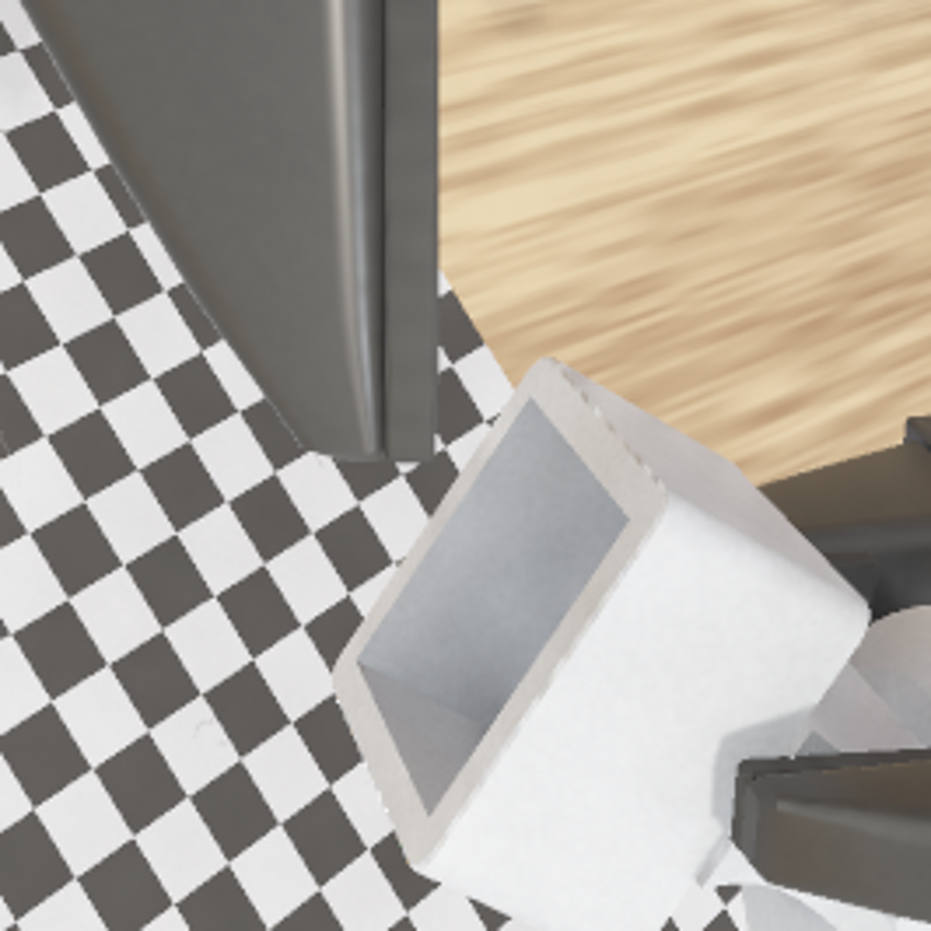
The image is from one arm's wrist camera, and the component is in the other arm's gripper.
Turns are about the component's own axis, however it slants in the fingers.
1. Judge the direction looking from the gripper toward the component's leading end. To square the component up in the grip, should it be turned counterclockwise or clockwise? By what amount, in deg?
0°

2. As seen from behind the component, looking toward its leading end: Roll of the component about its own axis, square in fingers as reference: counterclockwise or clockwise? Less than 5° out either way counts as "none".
none

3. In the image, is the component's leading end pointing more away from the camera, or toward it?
Toward
